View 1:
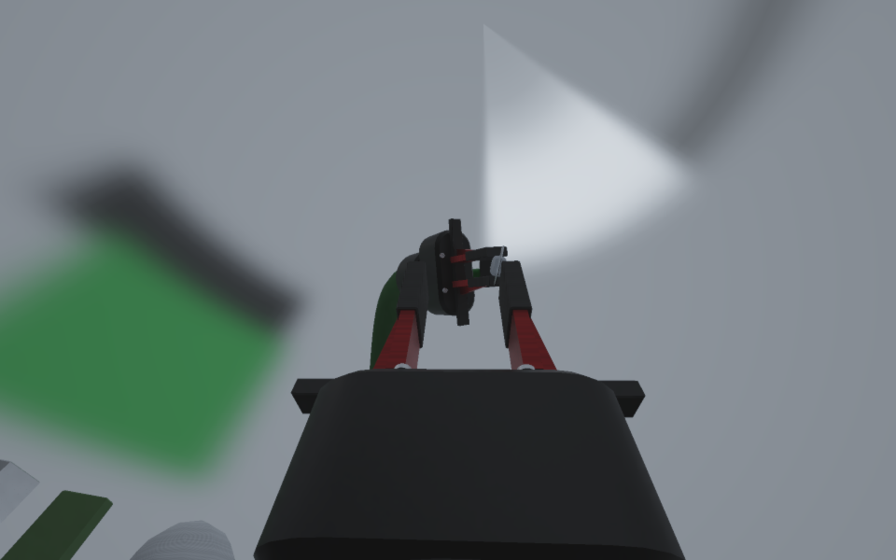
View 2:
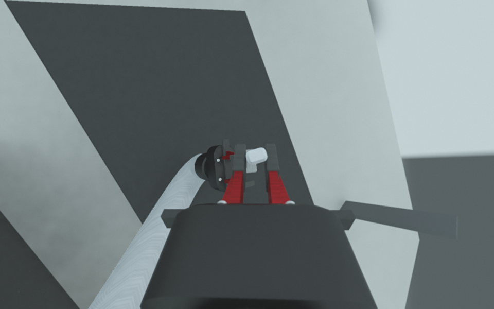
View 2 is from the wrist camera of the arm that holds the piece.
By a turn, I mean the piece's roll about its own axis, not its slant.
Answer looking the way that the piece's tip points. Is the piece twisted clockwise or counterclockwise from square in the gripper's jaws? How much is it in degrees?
counterclockwise, 16.8°
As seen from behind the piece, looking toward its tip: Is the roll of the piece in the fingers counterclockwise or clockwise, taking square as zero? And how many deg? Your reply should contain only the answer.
counterclockwise, 16.8°
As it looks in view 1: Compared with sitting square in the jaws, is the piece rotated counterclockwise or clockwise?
clockwise
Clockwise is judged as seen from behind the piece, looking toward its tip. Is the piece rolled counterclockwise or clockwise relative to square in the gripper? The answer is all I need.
counterclockwise
